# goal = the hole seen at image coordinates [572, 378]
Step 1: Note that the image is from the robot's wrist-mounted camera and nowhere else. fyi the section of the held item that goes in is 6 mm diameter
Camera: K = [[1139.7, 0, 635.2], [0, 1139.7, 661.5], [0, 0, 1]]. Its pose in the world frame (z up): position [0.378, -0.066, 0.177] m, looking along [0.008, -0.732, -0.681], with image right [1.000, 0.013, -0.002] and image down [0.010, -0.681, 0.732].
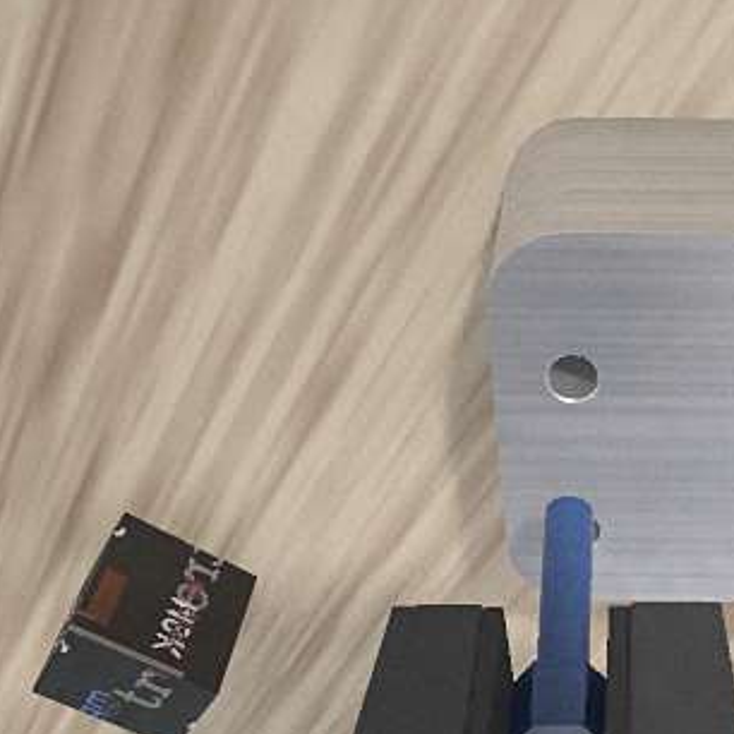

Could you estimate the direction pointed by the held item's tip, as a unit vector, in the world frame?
[-0.01, 0.15, -0.99]

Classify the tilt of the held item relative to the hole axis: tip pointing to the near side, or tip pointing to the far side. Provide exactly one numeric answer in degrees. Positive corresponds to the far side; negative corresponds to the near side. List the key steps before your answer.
If it were straight, the held item would be seen about 40° from end-on
It's seen about 48° from end-on
Its rear end leans 48 - 40 = 8° to the far side, so its tip points to the near side
=> -8

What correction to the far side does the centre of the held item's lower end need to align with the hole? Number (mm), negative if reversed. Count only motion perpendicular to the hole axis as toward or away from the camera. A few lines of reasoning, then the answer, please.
Tip at [569, 512], hole at [572, 378]
Gap along the axis ≈ 13.9 mm
Pushed straight in, it lands at [573, 445]
Its miss has a component of 66.4 px to the far side
Scale that way ≈ 6.5 px/mm
Offset = 66.4 / 6.5 = 10.2 mm
=> -10.2

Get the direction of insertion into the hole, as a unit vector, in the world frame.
[0.00, 0.00, -1.00]

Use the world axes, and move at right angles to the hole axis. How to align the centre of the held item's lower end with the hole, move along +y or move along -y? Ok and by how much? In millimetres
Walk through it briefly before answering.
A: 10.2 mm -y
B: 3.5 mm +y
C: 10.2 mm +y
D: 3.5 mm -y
Move right ≈ -0.6 mm, along [1.00, -0.08, 0.00]
Move to the far side ≈ -10.2 mm, along [-0.08, -1.00, 0.00]
y: -0.6 × -0.08 + -10.2 × -1.0 = 10.2 mm
=> C

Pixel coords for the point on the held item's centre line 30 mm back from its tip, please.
[560, 719]

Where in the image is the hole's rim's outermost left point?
[547, 376]

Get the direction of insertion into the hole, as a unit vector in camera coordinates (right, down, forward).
[0.00, -0.73, 0.68]

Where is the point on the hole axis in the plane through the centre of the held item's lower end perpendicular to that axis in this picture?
[568, 445]

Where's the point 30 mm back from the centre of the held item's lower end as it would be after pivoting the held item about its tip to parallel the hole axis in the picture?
[557, 694]
